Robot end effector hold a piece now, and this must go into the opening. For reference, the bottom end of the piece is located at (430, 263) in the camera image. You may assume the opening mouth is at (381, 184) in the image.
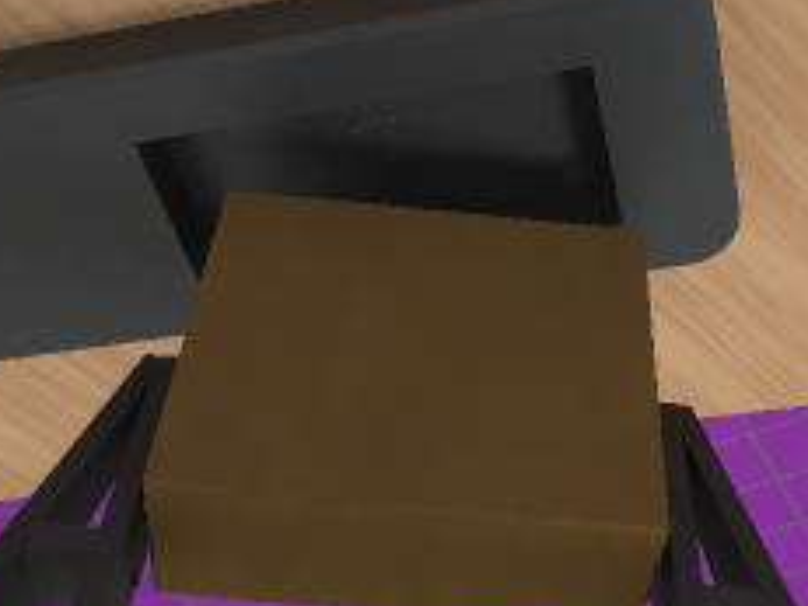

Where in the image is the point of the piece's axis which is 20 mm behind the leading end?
(417, 397)
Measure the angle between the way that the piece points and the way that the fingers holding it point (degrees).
0
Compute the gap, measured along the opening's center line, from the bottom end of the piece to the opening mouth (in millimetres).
4
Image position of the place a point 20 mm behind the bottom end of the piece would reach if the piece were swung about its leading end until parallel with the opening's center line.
(417, 397)
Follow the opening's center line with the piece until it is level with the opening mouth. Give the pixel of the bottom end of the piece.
(432, 242)
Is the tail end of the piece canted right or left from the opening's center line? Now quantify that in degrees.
0°
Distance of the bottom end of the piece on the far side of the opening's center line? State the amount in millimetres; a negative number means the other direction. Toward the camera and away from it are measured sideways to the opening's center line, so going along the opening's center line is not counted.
7
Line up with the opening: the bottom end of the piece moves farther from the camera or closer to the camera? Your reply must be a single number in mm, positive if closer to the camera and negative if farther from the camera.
7
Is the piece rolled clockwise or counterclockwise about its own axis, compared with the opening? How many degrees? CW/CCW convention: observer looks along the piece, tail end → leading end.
18° clockwise
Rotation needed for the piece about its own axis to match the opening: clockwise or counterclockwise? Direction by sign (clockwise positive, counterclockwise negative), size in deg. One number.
-18
